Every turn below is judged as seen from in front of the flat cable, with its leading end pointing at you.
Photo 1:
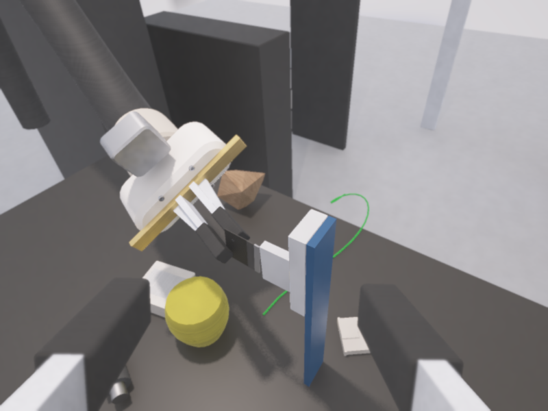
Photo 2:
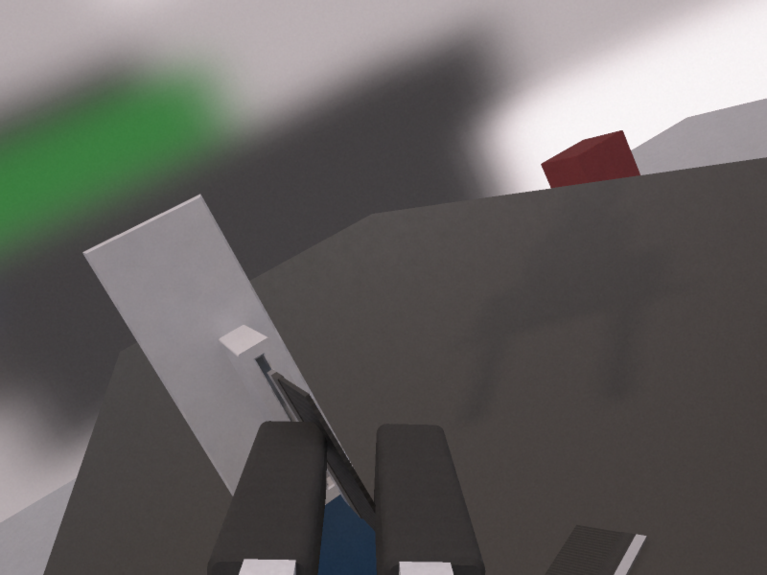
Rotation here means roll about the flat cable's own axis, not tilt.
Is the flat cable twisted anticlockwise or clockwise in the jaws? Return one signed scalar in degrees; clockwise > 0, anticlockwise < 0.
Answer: +33
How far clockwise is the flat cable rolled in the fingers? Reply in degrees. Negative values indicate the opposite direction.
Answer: +33
